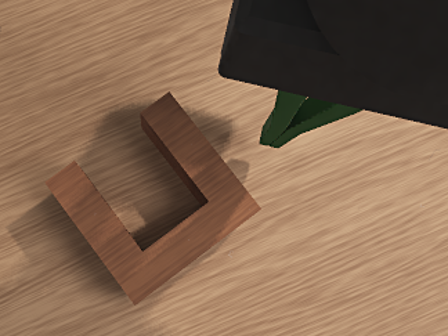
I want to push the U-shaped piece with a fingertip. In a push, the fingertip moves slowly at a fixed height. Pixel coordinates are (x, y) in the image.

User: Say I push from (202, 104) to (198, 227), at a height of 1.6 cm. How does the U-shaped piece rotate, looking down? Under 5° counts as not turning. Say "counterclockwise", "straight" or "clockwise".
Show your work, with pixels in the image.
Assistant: In the image, it goes mostly down.
The center of mass is at (159, 208).
The push's line passes right of the center of mass.
Pushing down, right of the center of mass, turns it clockwise.
Answer: clockwise
